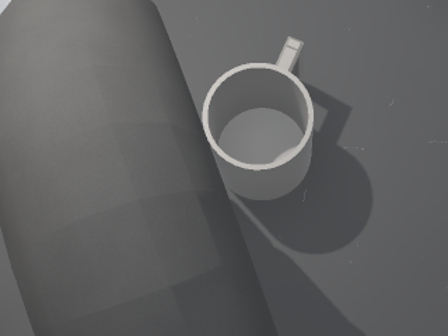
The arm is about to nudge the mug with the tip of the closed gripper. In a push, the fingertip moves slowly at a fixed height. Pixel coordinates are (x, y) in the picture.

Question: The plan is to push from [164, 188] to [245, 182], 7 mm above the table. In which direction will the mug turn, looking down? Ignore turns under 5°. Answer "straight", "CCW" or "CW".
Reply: CCW
